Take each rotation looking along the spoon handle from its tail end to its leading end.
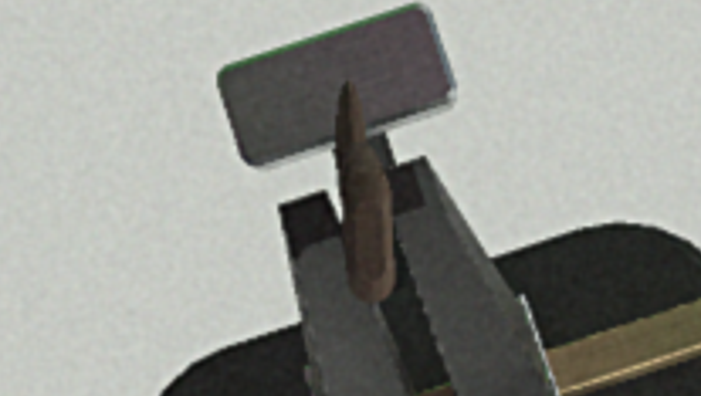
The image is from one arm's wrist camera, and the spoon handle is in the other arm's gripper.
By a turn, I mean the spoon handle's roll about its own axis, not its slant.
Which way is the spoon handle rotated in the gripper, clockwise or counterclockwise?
counterclockwise

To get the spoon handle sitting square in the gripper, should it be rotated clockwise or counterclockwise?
clockwise
